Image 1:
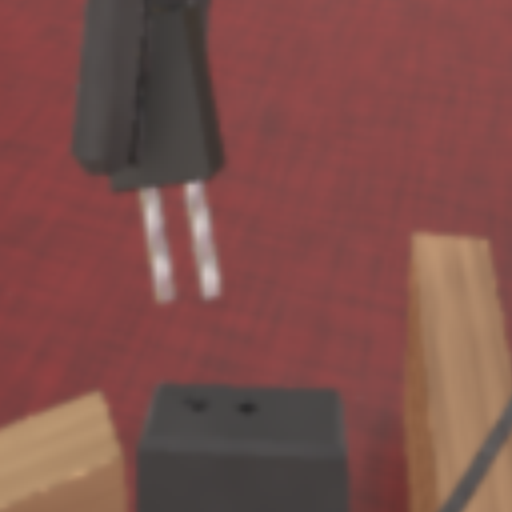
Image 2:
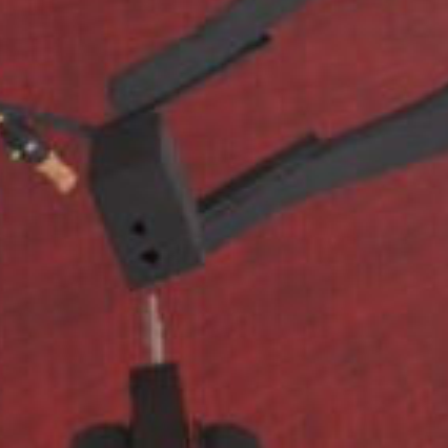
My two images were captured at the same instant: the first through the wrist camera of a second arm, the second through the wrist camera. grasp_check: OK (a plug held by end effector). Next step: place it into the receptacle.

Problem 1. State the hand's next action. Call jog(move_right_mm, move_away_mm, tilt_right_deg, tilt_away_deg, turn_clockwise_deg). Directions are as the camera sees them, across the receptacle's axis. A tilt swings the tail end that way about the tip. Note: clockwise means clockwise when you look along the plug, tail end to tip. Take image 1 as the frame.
jog(3.5, -0.5, 10, -2, -12)
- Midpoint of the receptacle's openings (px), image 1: (222, 404)
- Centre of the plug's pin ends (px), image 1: (188, 295)
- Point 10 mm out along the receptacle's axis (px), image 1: (222, 297)
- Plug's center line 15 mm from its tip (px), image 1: (164, 144)
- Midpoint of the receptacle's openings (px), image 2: (144, 243)
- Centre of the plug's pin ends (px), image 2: (152, 313)
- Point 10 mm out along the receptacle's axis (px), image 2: (145, 291)
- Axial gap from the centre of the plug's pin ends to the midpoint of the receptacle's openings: 10.0 mm
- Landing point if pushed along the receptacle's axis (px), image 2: (151, 263)
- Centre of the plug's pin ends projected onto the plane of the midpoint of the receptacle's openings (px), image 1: (188, 402)

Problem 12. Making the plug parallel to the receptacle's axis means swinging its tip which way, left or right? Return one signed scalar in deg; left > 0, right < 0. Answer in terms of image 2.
-2.6

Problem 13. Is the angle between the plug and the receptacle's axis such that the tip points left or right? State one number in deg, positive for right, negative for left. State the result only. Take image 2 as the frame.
-2.6

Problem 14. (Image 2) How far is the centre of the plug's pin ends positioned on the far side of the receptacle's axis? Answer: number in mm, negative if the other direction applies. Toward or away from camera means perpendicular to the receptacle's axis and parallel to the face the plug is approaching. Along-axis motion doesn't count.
3.4

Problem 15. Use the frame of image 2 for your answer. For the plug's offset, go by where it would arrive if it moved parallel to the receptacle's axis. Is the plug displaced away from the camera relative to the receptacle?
Yes
